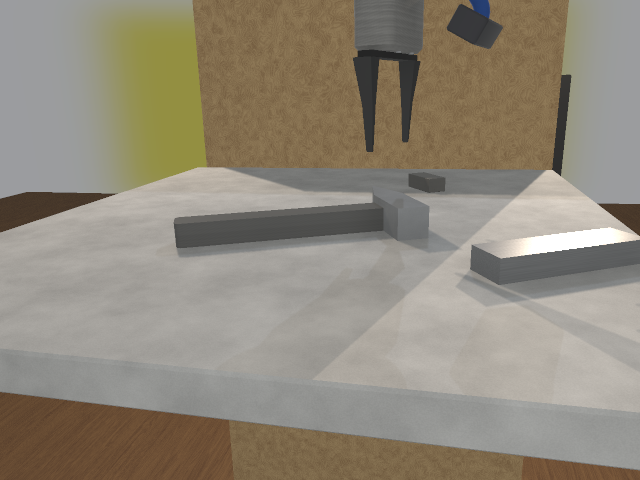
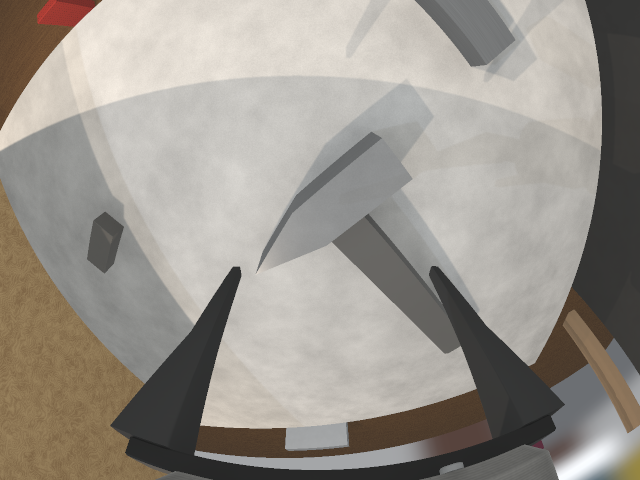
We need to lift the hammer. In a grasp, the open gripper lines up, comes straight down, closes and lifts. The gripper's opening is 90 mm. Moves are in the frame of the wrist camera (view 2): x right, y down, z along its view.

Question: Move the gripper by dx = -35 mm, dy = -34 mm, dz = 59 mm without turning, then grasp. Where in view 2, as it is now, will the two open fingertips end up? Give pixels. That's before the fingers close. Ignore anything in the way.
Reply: (219, 211) and (346, 211)

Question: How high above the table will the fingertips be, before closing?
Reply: 15 mm

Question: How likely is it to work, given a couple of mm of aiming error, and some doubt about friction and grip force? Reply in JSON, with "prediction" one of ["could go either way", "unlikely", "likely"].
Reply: {"prediction": "unlikely"}
